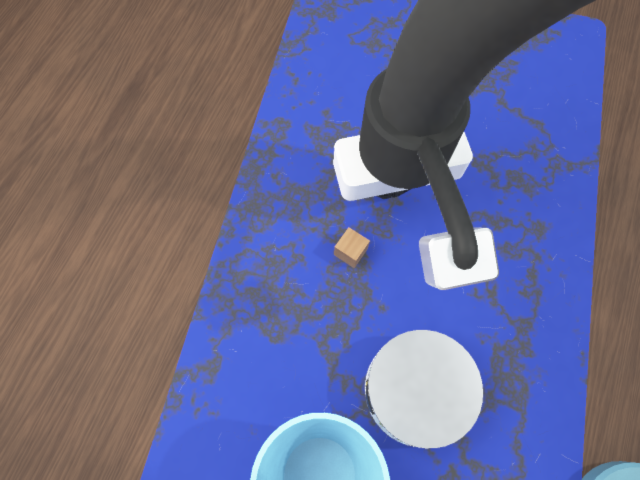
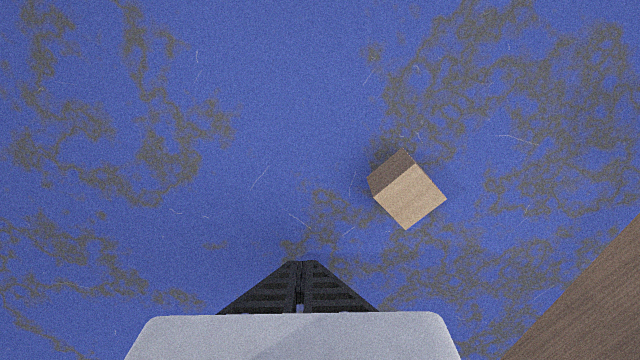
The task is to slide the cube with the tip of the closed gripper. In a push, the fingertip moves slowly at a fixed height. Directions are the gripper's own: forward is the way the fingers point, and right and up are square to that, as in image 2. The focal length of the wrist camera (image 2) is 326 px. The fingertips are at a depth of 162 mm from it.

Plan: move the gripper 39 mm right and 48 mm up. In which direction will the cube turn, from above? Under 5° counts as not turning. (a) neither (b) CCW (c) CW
c
